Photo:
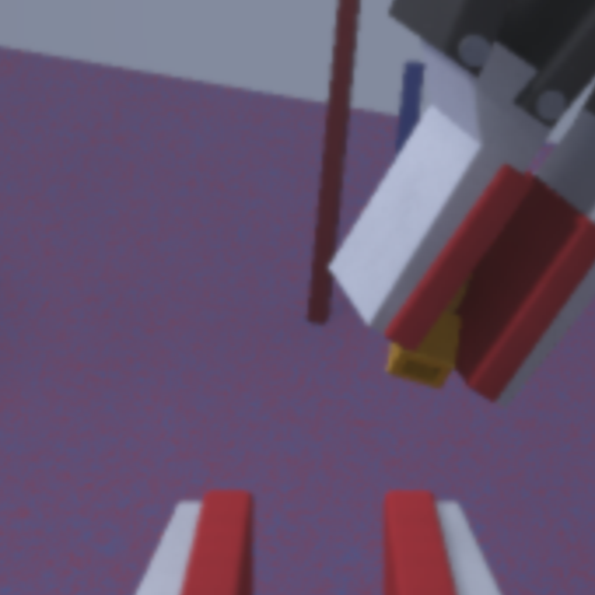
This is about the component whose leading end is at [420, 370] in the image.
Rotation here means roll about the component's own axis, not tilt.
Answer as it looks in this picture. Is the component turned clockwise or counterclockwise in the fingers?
Counterclockwise
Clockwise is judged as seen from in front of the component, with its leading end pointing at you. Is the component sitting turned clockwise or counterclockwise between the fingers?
Counterclockwise
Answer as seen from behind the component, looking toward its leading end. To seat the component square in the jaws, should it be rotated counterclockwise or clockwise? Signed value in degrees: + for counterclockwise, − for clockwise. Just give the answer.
23
